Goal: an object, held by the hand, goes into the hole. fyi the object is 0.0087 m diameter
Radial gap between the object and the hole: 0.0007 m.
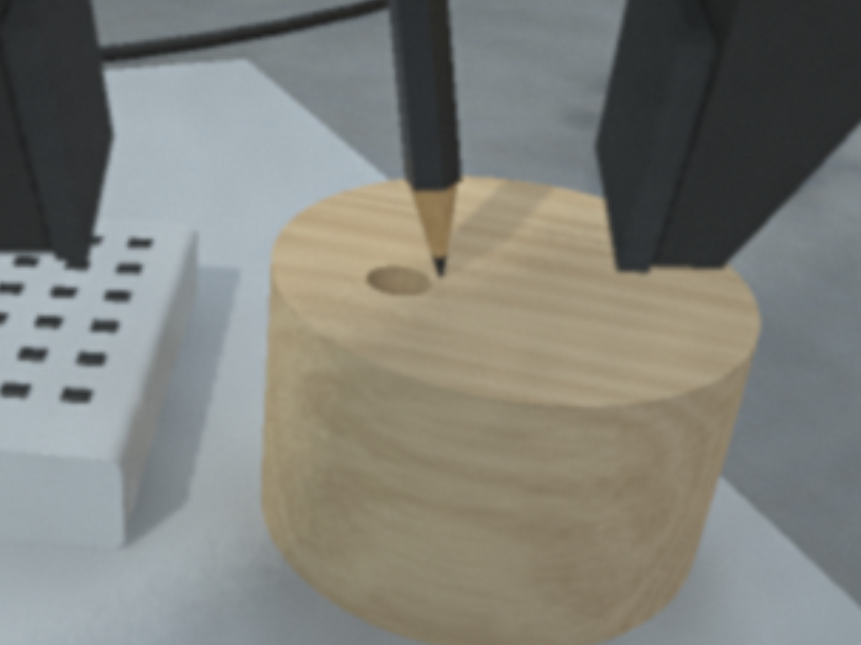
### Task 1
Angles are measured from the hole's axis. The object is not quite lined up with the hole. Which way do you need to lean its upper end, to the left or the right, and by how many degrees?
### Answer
To the right, 10°
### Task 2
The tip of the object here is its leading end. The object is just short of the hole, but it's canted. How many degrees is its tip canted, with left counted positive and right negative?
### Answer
-10°
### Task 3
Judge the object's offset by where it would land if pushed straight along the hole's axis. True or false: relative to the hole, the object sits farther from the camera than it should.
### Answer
True
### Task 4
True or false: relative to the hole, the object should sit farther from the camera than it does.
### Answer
False
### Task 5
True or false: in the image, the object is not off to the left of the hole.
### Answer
True
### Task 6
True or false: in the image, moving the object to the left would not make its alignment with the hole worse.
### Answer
True
